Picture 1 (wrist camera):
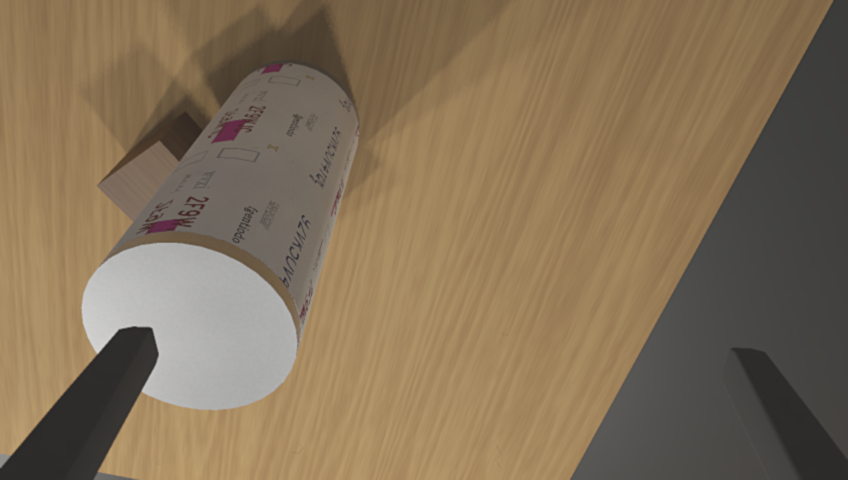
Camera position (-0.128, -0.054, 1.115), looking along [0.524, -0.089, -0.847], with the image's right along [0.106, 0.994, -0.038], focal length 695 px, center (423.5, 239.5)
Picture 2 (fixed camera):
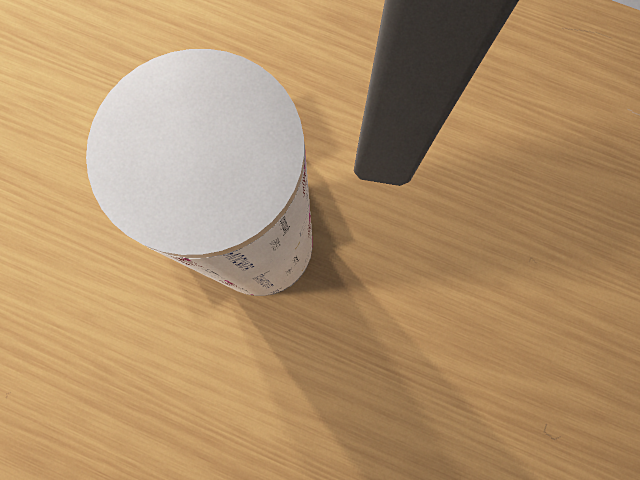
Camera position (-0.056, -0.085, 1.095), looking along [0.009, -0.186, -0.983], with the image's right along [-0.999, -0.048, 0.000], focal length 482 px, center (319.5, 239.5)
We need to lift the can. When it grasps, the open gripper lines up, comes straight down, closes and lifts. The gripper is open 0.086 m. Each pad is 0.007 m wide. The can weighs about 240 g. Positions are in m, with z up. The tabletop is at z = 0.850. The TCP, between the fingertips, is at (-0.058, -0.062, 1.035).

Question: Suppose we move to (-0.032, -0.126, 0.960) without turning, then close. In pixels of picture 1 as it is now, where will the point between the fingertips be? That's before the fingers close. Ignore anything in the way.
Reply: (217, 254)

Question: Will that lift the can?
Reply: Yes
